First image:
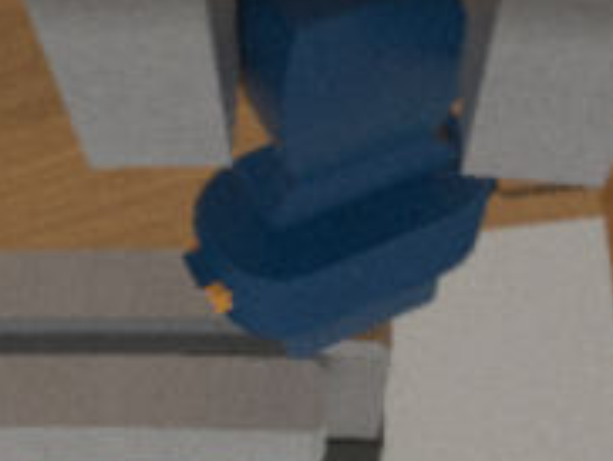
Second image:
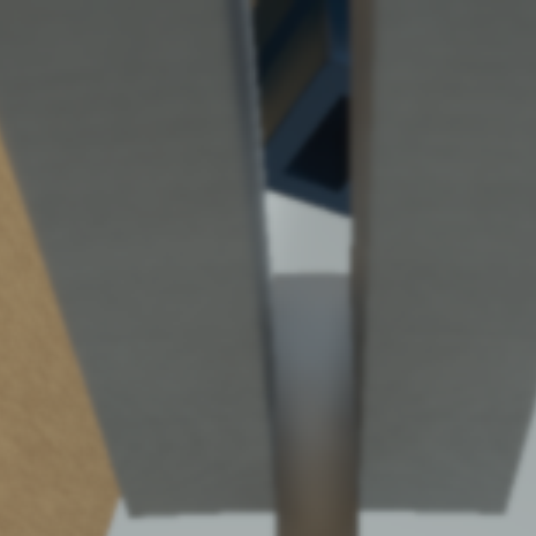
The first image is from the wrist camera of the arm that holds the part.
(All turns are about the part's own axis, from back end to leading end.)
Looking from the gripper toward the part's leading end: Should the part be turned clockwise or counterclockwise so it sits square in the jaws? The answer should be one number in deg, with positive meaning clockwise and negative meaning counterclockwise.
28.6
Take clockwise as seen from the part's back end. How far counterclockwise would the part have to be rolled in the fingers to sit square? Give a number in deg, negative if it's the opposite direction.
-28.6
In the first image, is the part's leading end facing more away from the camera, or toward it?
Away
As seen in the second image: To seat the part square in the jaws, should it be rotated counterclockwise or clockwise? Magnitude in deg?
Counterclockwise, 28.6°
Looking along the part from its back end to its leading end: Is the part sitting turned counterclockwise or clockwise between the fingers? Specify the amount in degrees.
Counterclockwise, 28.6°
